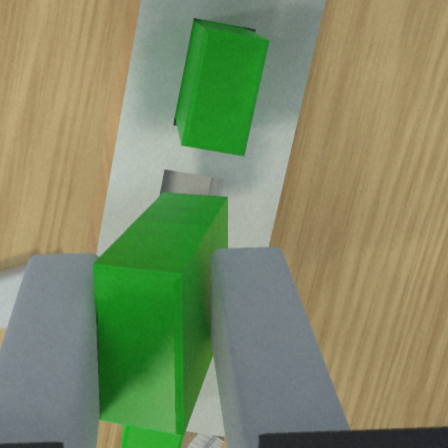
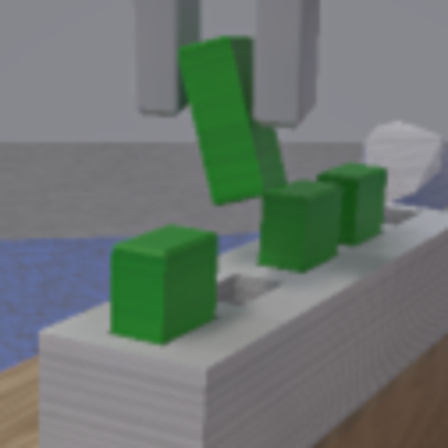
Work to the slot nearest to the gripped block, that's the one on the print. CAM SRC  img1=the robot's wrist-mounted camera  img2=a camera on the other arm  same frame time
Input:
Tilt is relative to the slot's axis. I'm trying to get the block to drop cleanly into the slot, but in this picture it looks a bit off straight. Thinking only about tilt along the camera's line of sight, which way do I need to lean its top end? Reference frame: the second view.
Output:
Toward the camera
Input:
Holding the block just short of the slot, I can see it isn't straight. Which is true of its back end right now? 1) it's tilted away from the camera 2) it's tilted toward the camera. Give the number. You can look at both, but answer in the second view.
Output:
1
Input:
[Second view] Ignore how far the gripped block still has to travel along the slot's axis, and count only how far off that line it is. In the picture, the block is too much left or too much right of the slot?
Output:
Too much right
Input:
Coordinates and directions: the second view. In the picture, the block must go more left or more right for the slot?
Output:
More left
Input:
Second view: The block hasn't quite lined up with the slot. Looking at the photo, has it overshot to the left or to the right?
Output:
It has overshot to the right.
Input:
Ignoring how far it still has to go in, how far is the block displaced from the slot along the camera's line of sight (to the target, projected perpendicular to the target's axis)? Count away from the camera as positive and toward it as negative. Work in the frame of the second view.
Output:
+3 mm
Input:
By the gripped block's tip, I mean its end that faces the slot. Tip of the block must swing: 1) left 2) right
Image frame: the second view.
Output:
1
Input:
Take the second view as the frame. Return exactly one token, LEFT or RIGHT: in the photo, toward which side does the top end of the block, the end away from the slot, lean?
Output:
LEFT
